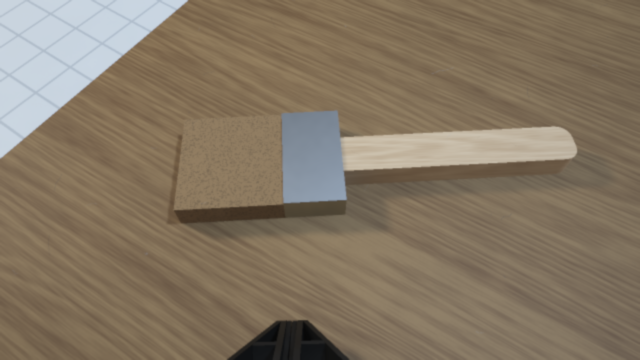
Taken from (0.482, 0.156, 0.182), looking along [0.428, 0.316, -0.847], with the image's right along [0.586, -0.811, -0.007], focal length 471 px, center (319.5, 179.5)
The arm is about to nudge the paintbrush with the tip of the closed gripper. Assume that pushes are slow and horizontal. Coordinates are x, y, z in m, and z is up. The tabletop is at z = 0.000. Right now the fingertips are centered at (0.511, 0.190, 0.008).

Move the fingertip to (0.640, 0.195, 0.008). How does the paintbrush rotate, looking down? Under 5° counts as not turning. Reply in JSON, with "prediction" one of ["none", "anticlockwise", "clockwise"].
{"prediction": "anticlockwise"}
